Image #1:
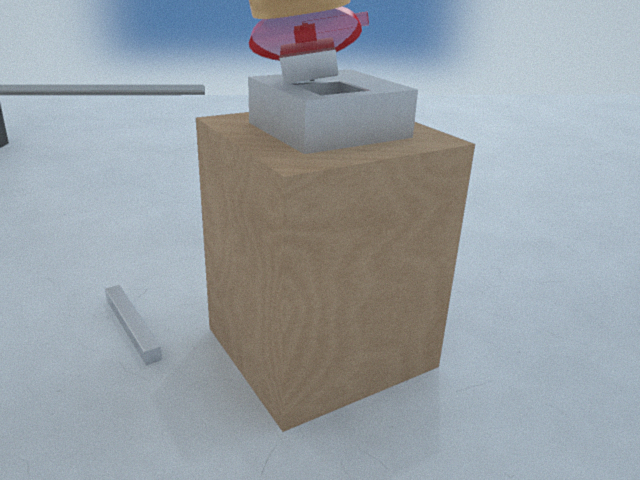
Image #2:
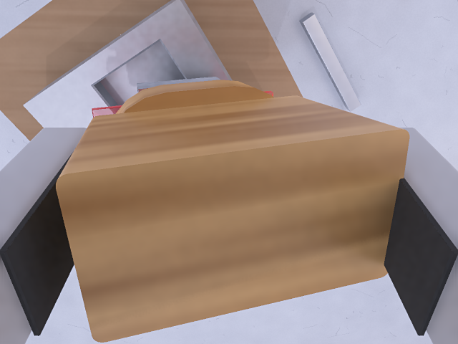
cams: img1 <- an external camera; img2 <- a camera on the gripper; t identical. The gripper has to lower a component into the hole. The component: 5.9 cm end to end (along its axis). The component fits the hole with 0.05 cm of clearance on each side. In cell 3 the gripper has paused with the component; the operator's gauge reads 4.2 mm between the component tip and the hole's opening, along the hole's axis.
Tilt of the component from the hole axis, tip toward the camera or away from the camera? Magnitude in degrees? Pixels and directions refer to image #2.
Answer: Away, 8°
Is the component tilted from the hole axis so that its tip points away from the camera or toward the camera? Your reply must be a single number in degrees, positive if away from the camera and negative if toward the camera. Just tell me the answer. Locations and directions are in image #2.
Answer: 8
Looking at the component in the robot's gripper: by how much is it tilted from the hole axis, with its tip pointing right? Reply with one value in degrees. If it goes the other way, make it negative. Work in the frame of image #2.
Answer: -8
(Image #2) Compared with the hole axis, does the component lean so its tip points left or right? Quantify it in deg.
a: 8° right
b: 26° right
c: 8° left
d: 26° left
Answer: c
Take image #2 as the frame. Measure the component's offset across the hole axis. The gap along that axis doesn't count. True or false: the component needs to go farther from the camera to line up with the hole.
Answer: False
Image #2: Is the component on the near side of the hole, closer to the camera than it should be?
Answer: No
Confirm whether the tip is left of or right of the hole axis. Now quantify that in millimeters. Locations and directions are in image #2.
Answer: Right, 8.2 mm
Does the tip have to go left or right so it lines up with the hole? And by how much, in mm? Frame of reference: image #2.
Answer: Left, 8.2 mm
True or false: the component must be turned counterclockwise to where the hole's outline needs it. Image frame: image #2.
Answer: True
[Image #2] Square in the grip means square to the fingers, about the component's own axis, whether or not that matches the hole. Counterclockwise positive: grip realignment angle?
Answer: -3°
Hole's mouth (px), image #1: [330, 87]
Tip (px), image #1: [310, 72]
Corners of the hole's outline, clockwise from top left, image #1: [292, 83], [339, 80], [369, 90], [321, 95]
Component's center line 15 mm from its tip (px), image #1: [304, 30]
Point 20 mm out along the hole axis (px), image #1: [333, 28]
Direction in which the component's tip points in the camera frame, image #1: [0.14, 0.84, 0.53]
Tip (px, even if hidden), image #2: [180, 117]
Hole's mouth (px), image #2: [150, 97]
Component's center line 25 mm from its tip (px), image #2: [198, 147]
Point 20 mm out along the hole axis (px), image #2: [142, 125]
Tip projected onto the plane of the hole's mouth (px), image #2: [180, 112]
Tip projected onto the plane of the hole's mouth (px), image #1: [310, 84]
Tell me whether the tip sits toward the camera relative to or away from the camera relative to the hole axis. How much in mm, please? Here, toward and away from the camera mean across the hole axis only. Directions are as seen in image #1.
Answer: Away, 4.2 mm
